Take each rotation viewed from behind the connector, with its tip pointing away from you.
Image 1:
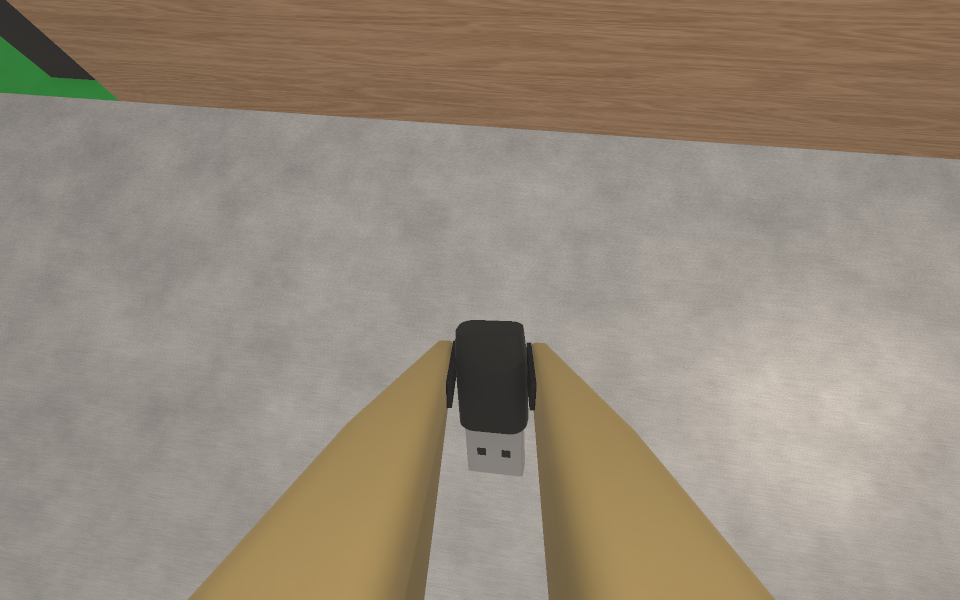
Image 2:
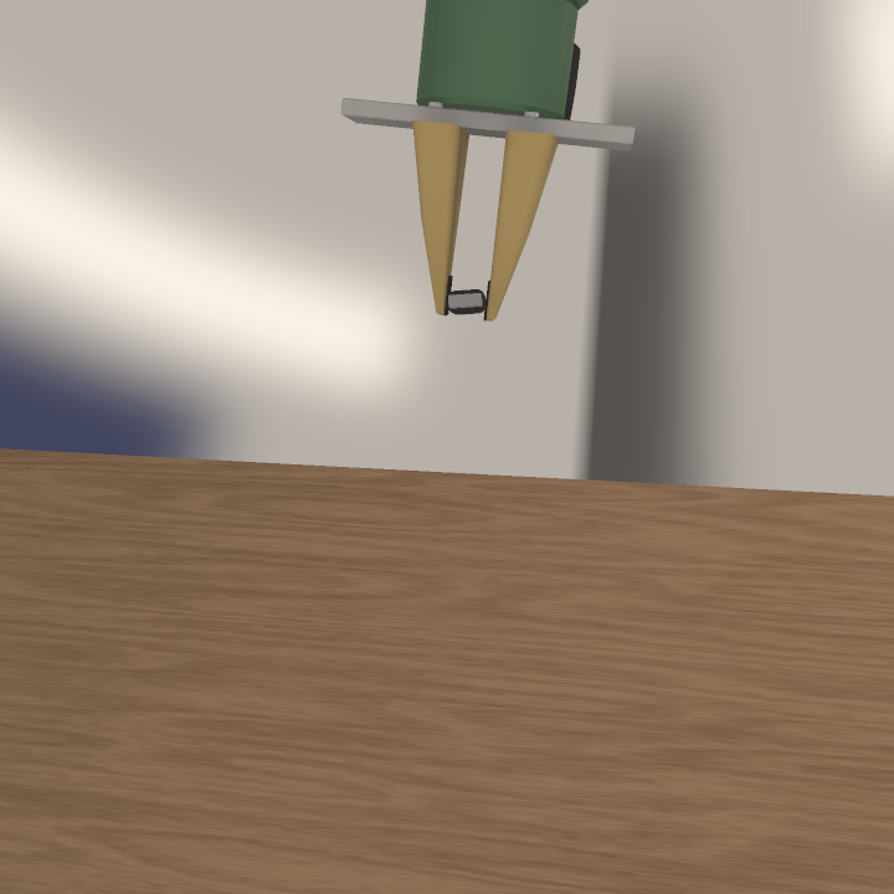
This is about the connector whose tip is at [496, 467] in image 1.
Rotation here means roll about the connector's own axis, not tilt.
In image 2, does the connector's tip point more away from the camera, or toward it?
Toward
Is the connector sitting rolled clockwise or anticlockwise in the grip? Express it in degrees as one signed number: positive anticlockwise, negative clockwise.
-11
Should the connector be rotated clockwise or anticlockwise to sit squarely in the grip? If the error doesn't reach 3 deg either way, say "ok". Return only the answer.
Anticlockwise
